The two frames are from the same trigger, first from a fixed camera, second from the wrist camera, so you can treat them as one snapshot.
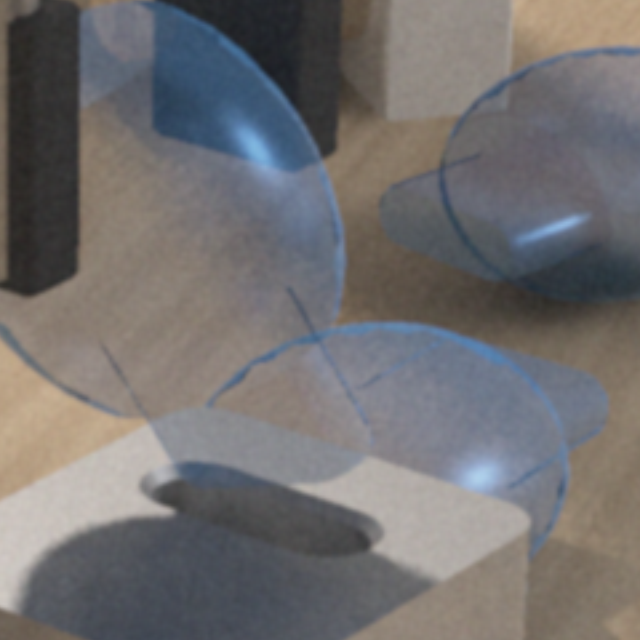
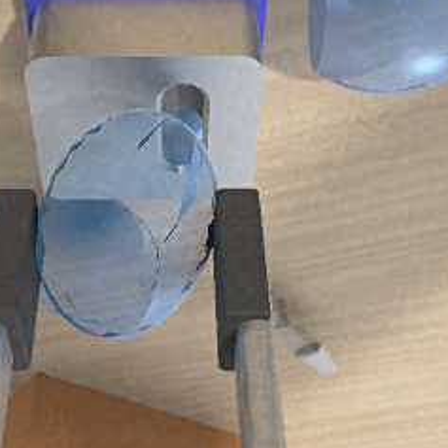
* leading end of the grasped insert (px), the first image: (279, 461)
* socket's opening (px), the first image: (259, 508)
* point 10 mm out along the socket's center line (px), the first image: (262, 398)
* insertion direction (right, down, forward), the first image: [0.03, 0.88, 0.47]
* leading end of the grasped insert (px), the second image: (183, 156)
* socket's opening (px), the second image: (182, 130)
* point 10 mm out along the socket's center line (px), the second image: (183, 170)
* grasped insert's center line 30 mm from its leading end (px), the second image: (119, 234)
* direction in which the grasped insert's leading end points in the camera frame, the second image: [0.36, -0.39, 0.85]
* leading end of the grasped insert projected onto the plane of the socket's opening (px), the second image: (182, 137)
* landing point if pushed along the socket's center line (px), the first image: (277, 514)
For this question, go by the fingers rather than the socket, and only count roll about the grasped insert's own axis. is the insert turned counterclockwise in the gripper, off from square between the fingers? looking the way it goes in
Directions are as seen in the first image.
no
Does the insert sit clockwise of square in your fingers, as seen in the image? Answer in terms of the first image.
Yes
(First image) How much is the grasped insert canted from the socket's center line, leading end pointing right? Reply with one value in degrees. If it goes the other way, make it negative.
28
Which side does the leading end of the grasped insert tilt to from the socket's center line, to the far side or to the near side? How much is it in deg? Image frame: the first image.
far side, 4°
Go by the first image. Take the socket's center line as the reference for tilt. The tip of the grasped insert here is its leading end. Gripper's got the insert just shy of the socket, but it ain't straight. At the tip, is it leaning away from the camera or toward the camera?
Away
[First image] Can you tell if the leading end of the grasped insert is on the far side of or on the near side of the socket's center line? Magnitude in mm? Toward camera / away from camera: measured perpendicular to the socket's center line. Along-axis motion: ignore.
near side, 1 mm
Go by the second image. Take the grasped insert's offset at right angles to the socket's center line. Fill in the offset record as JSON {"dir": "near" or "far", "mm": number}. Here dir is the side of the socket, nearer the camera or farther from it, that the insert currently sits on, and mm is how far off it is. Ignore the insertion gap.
{"dir": "far", "mm": 2}
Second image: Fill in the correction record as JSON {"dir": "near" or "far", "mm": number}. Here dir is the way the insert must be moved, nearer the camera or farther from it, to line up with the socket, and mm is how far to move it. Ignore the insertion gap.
{"dir": "near", "mm": 2}
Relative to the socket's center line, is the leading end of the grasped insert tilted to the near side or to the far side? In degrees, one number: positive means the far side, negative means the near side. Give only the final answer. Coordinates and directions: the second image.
22
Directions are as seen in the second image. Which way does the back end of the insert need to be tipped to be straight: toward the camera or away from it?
The back end needs to be tipped away from the camera.
